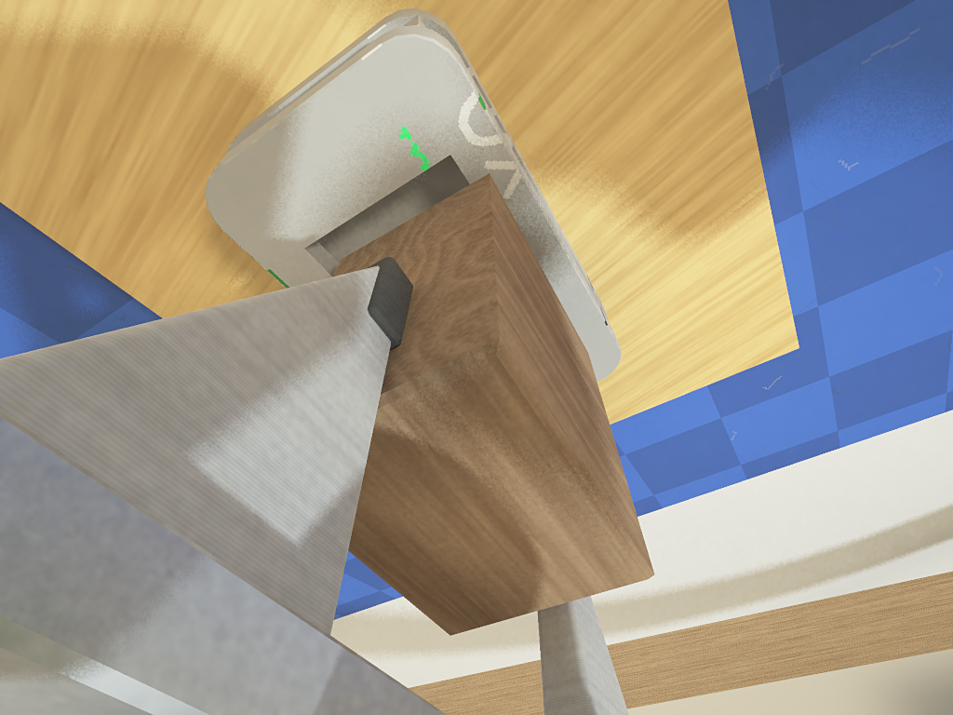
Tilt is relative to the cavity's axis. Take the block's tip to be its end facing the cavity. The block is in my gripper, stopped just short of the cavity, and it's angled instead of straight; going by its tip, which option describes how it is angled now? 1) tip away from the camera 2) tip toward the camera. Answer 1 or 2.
1

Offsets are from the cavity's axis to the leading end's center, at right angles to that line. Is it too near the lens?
No

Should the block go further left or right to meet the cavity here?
left

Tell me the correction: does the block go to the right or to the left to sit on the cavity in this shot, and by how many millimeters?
To the left, 6 millimeters

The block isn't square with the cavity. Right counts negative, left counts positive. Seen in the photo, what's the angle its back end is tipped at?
4°
